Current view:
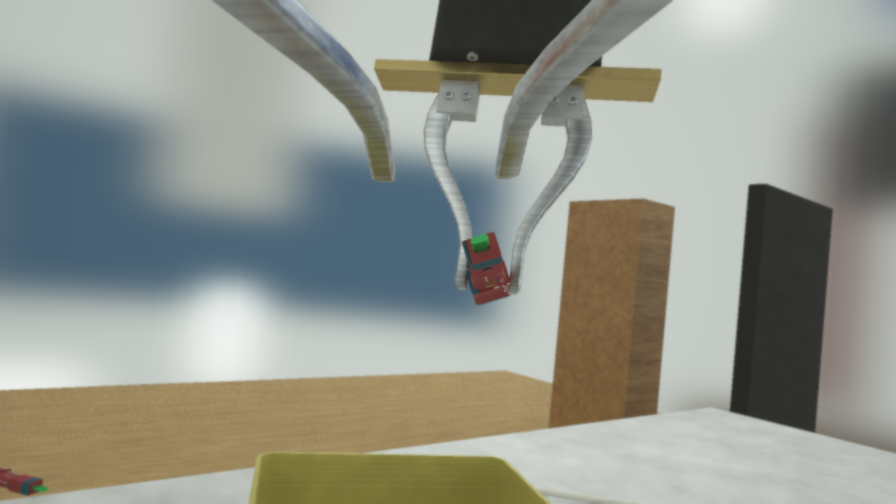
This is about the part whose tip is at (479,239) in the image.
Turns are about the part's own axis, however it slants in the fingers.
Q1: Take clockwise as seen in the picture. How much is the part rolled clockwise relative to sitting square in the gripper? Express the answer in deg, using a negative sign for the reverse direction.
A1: -23
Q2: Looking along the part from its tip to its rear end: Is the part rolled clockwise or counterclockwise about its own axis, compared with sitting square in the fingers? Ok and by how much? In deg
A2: 23° counterclockwise
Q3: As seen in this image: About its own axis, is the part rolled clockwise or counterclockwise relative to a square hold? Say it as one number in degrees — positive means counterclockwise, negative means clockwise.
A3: 23
